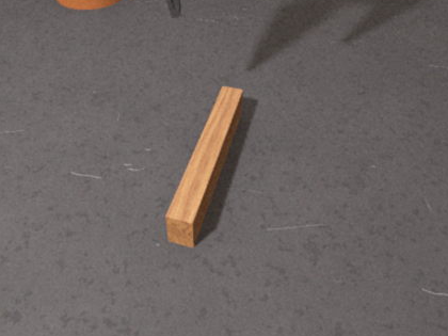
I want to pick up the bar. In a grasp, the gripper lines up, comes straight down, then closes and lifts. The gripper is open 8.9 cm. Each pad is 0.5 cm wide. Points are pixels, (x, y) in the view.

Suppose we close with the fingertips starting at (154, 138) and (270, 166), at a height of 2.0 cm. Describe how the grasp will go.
It's held firmly, and lifts cleanly.
